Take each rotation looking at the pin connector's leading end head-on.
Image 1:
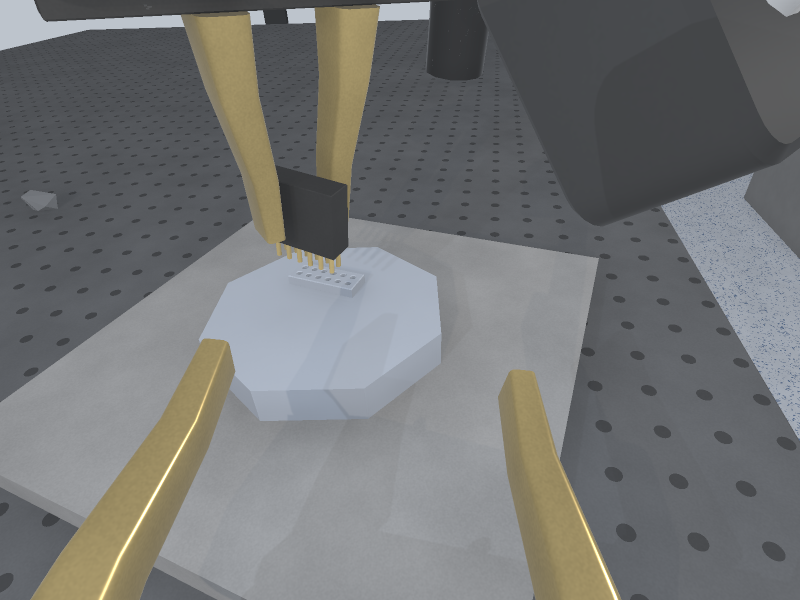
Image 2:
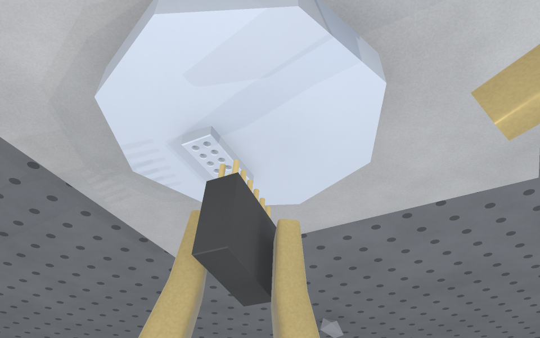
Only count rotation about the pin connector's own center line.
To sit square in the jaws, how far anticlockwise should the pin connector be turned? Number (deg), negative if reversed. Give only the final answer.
30
